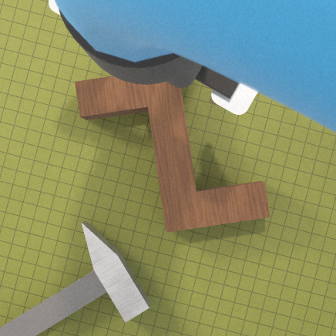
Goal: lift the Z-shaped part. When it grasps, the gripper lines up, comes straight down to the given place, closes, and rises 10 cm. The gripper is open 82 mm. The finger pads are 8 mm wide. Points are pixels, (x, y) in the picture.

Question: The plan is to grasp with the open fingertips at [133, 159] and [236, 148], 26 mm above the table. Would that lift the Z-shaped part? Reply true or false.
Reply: true
